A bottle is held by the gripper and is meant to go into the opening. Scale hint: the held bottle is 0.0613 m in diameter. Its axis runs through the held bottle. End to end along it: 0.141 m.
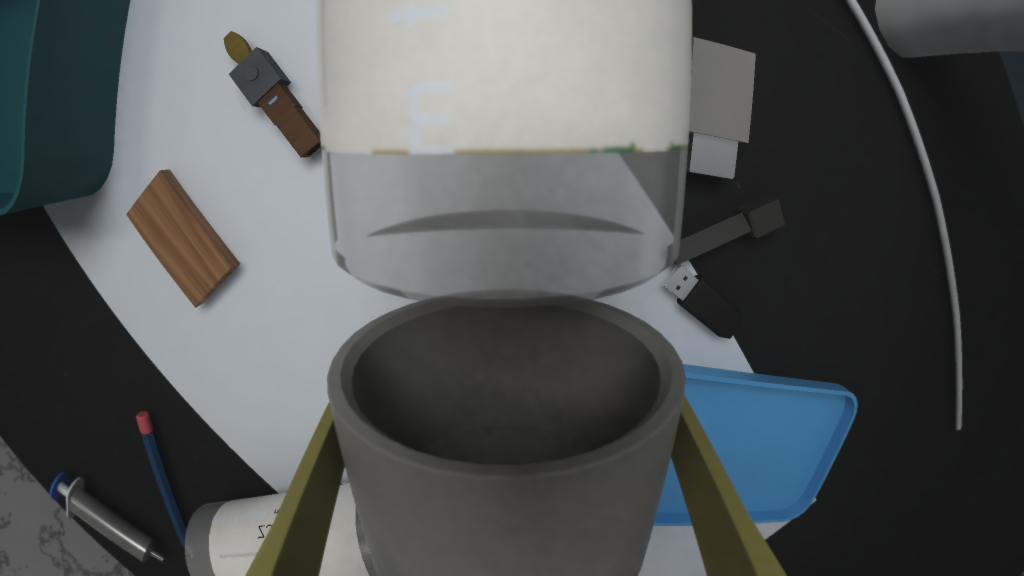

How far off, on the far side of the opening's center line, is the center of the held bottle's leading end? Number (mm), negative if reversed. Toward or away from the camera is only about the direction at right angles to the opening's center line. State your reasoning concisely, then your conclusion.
Leading end at [505, 243], opening at [505, 354]
Gap along the axis ≈ 25.6 mm
Pushed straight in, it lands at [506, 366]
Its miss has a component of 12.7 px towards the camera
Scale that way ≈ 2.42 px/mm
Offset = 12.7 / 2.42 = 5.2 mm
=> -5.2

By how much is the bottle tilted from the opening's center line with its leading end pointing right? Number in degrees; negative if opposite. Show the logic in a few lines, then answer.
Leading end at [505, 243]
30 mm back along its center line: [504, 74]
If it were straight, that would be at [504, 74]
The difference has a component of 0.0 px left
At about 5.95 px/mm, that's 0.0 / 5.95 = 0.0 mm
Its tail end leans asin(0.0 / 30) = 0° that way
=> 0

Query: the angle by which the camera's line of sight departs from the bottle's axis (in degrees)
74°

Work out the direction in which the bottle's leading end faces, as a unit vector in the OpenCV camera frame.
[0.00, 0.93, 0.37]
